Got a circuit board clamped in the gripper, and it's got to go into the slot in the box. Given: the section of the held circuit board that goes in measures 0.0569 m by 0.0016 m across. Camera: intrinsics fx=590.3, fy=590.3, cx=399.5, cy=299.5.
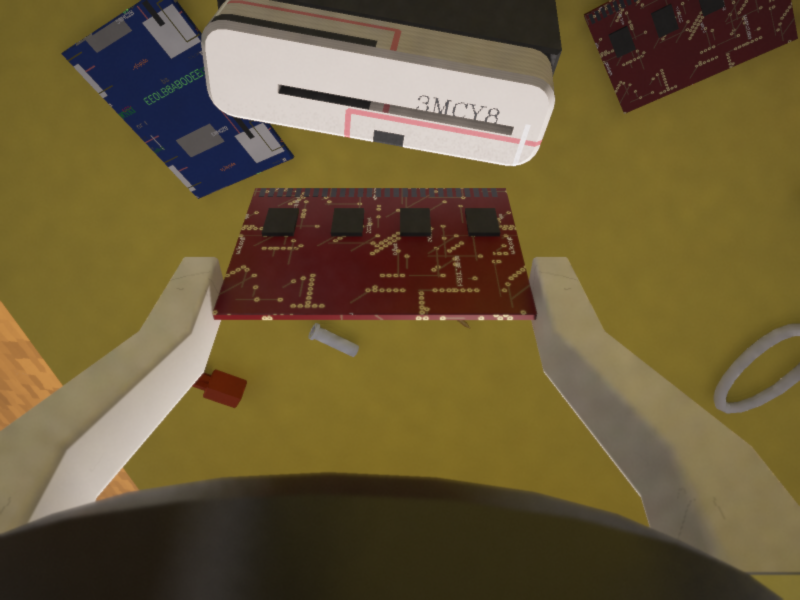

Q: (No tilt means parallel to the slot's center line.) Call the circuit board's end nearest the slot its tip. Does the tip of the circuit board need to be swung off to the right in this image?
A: Yes.
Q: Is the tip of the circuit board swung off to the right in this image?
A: No.
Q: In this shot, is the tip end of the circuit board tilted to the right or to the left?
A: It's tilted to the left.
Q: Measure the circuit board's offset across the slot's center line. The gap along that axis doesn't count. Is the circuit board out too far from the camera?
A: Yes
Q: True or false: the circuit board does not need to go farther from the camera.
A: True
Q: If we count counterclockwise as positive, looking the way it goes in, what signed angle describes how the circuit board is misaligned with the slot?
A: 8°
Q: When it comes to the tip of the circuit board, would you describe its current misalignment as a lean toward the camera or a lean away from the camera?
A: Away
